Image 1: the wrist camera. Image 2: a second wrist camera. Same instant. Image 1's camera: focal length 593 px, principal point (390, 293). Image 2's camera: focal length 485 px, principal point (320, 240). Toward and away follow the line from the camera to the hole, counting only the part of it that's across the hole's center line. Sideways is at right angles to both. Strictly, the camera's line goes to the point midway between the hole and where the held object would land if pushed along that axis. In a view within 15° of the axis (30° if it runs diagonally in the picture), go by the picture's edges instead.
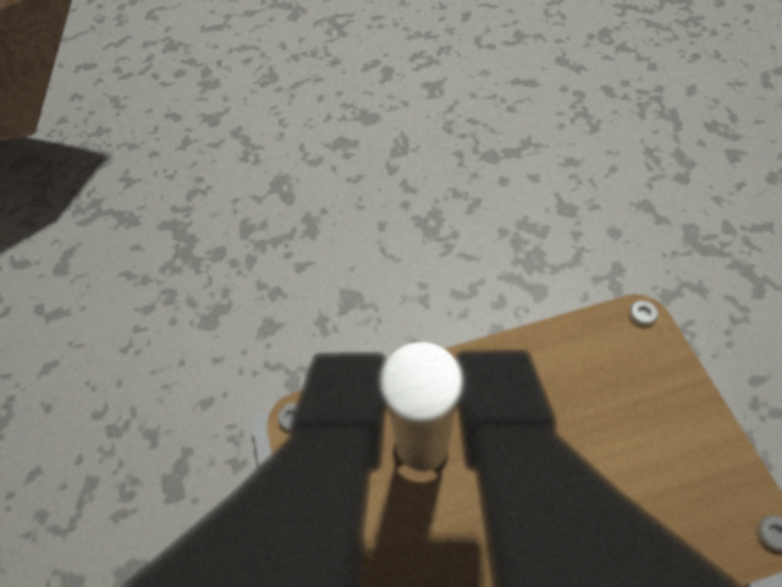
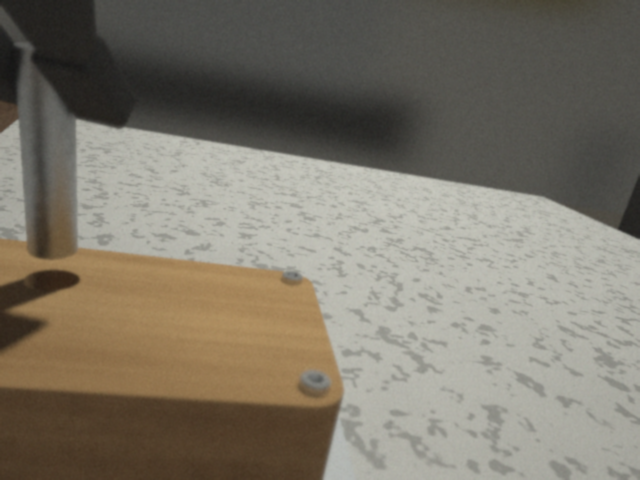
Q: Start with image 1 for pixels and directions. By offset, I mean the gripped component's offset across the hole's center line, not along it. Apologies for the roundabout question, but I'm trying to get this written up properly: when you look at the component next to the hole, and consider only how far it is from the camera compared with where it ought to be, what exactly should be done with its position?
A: Move it farther from the camera

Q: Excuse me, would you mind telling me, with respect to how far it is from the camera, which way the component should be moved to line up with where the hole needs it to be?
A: Farther from the camera

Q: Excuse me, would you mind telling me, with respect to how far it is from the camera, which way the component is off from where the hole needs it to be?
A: Too near the camera

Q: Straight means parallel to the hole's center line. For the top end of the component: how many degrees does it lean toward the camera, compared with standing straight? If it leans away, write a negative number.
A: +7°

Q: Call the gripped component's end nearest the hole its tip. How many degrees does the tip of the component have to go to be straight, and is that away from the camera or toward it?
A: 7°, toward the camera

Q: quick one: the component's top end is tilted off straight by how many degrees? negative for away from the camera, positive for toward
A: +7°
